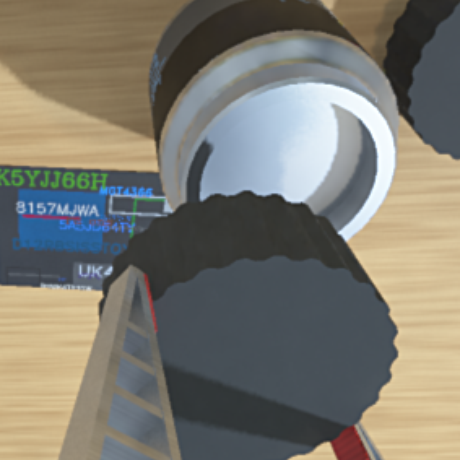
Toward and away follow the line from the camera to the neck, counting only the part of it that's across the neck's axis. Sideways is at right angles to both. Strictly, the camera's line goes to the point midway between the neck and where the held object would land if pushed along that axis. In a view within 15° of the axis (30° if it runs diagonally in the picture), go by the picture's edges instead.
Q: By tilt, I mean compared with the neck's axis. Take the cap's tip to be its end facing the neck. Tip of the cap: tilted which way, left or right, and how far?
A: 4.0° to the left
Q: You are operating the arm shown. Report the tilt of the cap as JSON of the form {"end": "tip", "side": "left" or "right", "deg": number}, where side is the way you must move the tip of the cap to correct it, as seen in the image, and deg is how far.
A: {"end": "tip", "side": "right", "deg": 4.0}
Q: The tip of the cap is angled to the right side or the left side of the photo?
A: It is angled to the left side.
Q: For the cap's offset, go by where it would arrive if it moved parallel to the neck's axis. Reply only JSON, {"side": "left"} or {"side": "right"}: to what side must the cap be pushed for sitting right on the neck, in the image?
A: {"side": "right"}
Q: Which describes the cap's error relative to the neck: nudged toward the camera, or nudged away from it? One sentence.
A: It's nudged away from the camera.
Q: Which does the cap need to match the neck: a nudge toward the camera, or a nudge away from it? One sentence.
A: It needs a nudge toward the camera.
